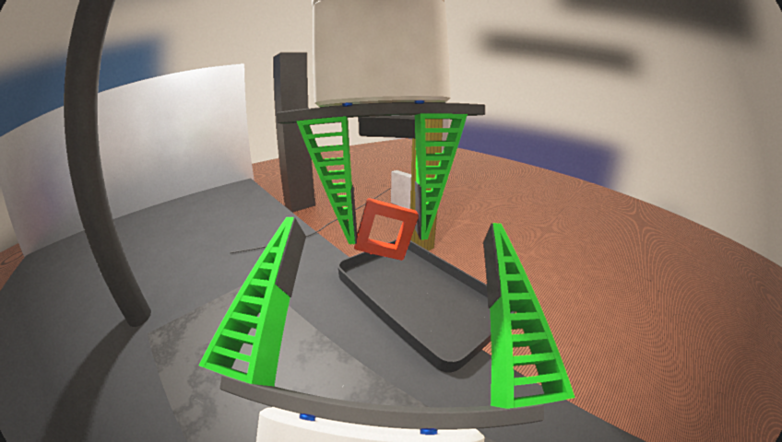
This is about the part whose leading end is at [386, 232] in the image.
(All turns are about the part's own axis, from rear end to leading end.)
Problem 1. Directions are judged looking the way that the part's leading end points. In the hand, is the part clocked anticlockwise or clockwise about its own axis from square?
Anticlockwise

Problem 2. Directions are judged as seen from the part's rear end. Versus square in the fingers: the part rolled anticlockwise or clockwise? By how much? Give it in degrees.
18.9° anticlockwise
